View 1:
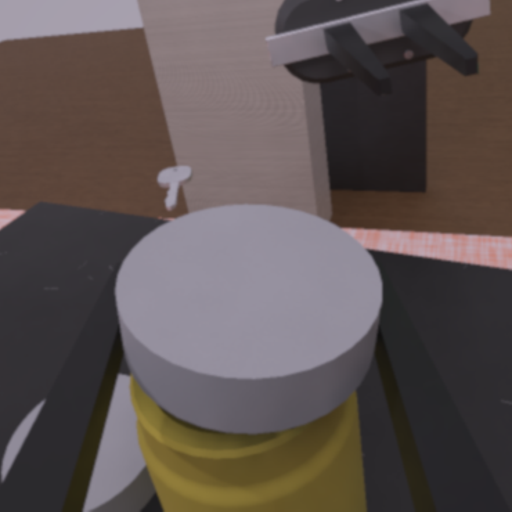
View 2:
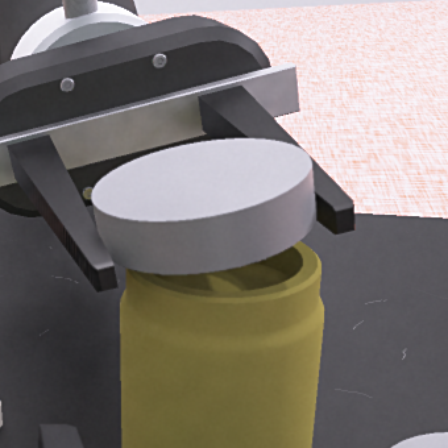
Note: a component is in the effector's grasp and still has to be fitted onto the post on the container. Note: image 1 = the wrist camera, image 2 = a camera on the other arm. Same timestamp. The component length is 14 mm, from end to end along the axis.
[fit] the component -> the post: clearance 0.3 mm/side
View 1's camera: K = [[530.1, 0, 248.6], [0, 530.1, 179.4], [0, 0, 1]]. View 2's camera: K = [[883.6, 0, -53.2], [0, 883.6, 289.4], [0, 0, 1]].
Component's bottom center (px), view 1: (249, 323)
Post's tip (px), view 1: (235, 354)
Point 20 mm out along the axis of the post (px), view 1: (220, 288)
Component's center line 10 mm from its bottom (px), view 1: (249, 289)
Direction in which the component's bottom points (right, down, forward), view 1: [0.00, 0.87, 0.48]
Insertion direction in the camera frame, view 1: [0.15, 0.87, 0.46]
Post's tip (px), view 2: (221, 257)
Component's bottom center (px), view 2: (204, 227)
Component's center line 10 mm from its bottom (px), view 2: (199, 192)
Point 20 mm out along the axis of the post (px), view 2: (223, 187)
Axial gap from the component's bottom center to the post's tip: 9.3 mm
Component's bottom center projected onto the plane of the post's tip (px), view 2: (203, 259)
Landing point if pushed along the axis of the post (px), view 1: (255, 353)
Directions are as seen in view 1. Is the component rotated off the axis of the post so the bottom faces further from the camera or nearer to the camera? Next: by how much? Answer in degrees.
Further, 3°
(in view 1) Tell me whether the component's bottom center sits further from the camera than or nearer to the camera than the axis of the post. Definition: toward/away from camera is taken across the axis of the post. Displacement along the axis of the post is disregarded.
Nearer
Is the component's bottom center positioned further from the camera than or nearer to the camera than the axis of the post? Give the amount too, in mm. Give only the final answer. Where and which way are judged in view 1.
Nearer, 1.1 mm
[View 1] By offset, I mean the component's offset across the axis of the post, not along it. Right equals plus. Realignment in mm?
-4.5 mm
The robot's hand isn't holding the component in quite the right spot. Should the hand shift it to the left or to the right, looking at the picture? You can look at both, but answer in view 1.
It should shift it to the left.
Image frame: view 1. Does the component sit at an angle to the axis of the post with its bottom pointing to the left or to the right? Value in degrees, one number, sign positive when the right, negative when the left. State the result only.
-9
